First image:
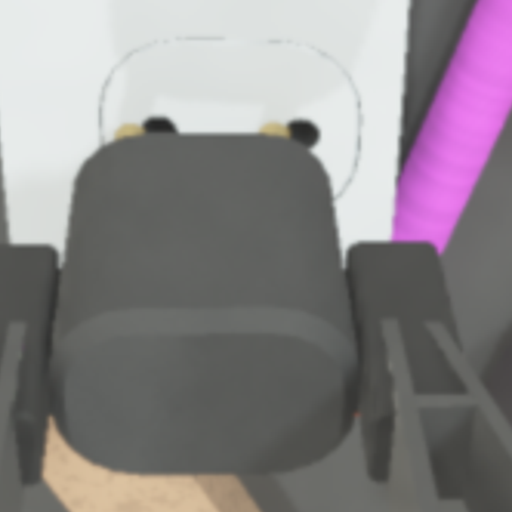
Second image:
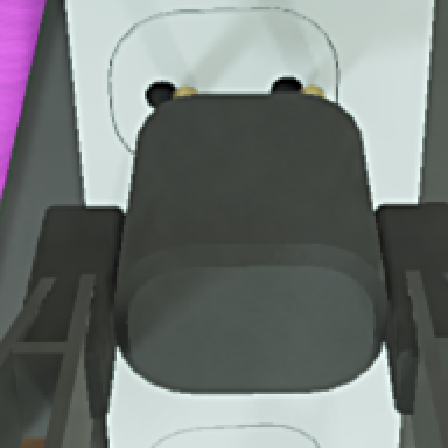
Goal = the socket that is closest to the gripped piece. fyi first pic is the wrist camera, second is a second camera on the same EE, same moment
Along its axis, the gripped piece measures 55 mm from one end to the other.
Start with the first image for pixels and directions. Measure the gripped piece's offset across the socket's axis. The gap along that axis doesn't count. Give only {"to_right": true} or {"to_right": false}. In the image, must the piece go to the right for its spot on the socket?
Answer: {"to_right": true}

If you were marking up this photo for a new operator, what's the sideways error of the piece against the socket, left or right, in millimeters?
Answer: Left, 3.7 mm

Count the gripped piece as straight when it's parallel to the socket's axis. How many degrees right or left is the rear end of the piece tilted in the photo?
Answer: 3° right.

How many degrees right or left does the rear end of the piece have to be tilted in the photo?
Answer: 3° left.
